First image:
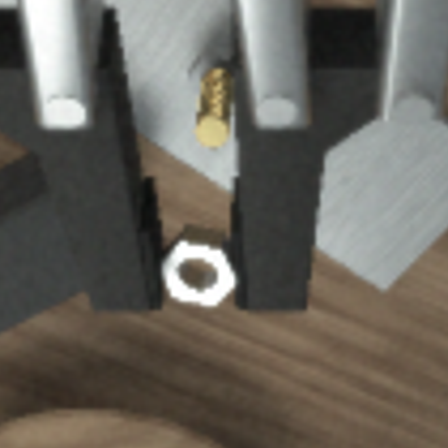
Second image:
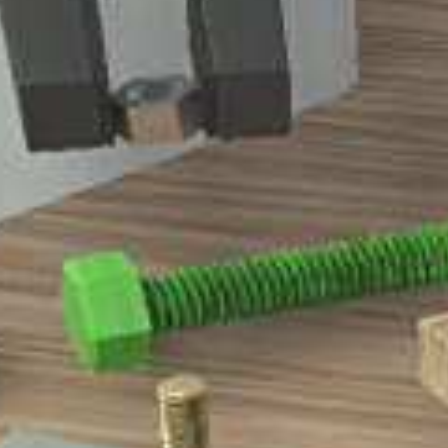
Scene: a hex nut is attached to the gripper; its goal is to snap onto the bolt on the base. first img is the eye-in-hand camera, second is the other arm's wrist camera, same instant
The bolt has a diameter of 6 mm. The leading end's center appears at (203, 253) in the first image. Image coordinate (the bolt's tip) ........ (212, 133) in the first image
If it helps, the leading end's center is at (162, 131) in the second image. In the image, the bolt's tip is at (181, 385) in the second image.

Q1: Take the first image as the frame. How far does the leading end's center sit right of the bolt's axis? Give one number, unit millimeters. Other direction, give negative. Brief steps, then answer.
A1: Leading end at (203, 253), bolt at (212, 133)
Gap along the axis ≈ 33.9 mm
Pushed straight on, it lands at (215, 137)
Its miss has a component of 3.8 px right
Scale that way ≈ 6.01 px/mm
Offset = 3.8 / 6.01 = 0.6 mm
Answer: 0.6
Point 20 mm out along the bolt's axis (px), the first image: (205, 197)
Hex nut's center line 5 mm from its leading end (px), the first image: (197, 274)
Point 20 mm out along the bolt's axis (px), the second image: (167, 238)
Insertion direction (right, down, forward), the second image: [-0.03, 0.86, 0.51]
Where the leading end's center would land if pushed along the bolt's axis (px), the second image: (186, 387)

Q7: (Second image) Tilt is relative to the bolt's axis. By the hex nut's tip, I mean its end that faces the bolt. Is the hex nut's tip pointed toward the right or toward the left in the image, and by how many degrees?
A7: Toward the right, 7°

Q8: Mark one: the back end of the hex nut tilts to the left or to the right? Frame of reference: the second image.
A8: left
